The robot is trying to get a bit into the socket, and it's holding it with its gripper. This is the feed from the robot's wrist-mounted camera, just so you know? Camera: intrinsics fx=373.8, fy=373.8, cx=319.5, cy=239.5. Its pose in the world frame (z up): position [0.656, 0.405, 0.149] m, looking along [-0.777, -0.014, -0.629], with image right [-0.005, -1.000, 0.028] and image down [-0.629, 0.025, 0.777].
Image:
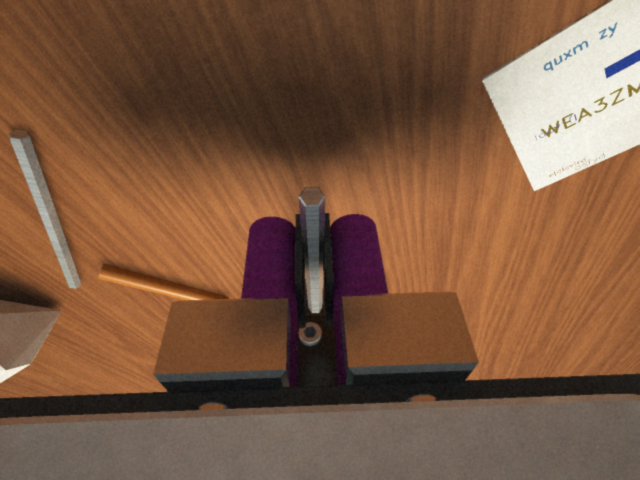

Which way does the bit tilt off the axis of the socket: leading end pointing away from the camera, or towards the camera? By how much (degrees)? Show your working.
Leading end at [315, 307]
50 mm back along its center line: [313, 260]
If it were straight, that would be at [312, 226]
The difference has a component of 31.0 px towards the camera
At about 2.66 px/mm, that's 31.0 / 2.66 = 11.7 mm
Its tail end leans asin(11.7 / 50) = 14° that way, so its leading end points away from the camera
So: away, 14 degrees
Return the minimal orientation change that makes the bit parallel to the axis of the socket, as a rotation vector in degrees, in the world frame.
[0, 13, 0]
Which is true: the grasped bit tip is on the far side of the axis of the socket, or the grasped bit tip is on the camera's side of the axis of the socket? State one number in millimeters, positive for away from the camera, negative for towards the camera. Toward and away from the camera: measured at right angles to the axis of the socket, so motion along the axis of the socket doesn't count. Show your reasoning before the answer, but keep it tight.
Leading end at [315, 307], socket at [310, 332]
Gap along the axis ≈ 24.2 mm
Pushed straight in, it lands at [316, 333]
Its miss has a component of 1.5 px towards the camera
Scale that way ≈ 2.04 px/mm
Offset = 1.5 / 2.04 = 0.7 mm
So: -0.7
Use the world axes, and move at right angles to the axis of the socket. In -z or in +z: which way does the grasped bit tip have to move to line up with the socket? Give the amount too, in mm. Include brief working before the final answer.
Move right ≈ -2.7 mm, along [0.00, -1.00, -0.02]
Move away from the camera ≈ 0.8 mm, along [0.00, 0.02, -1.00]
z: -2.7 × -0.02 + 0.8 × -1.0 = -0.7 mm
So: -z, 0.7 mm
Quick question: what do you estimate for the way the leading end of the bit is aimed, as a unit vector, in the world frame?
[-0.97, 0.00, -0.23]
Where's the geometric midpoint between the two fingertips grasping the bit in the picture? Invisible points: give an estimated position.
[313, 238]
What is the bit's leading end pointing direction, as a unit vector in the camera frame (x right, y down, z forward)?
[0.00, 0.43, 0.90]
